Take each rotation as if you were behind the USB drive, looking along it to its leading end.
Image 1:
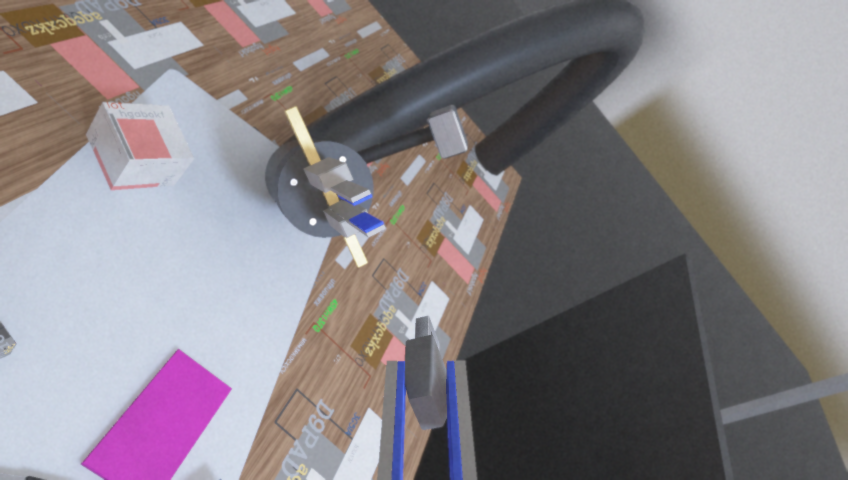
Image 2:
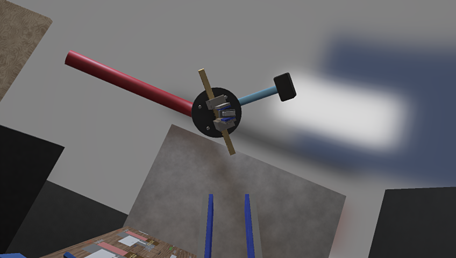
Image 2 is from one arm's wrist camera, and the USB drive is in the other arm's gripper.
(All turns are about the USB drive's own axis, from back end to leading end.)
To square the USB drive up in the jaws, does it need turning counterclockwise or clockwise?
Clockwise
